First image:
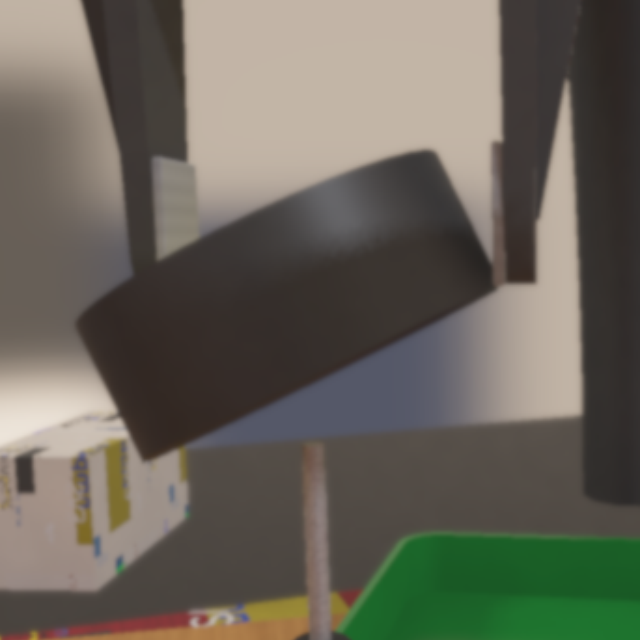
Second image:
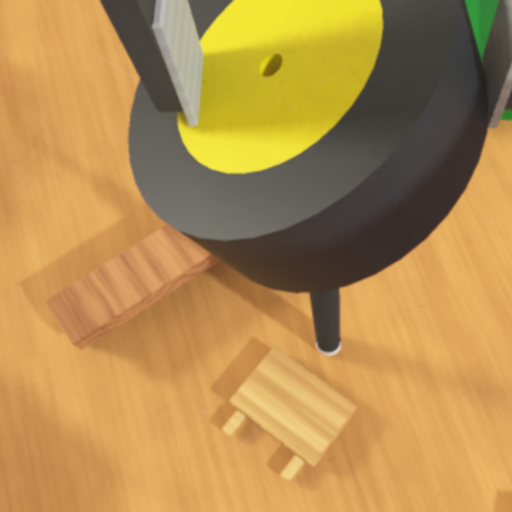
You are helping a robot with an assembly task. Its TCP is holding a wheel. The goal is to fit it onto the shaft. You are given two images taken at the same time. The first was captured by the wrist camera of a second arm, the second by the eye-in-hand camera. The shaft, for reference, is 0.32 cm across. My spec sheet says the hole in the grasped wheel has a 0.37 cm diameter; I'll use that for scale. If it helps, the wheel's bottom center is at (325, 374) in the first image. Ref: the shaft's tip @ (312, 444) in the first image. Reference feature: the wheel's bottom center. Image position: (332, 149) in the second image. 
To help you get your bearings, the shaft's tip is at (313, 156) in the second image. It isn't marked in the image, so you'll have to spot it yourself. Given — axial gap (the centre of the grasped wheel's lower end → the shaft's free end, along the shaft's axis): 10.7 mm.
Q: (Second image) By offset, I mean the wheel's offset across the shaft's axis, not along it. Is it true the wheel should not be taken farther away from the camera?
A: No
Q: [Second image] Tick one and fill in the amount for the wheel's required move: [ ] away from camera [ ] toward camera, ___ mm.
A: Away from camera, 6.8 mm
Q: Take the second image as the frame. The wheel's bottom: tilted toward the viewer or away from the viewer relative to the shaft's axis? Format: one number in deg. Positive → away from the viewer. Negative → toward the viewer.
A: -1
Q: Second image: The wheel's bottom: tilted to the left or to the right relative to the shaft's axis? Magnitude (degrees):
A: Right, 25°
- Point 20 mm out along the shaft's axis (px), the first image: (307, 302)
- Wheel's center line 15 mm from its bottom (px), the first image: (275, 272)
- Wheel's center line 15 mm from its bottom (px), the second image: (287, 87)
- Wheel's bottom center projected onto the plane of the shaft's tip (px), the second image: (333, 186)
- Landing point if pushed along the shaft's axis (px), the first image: (328, 453)
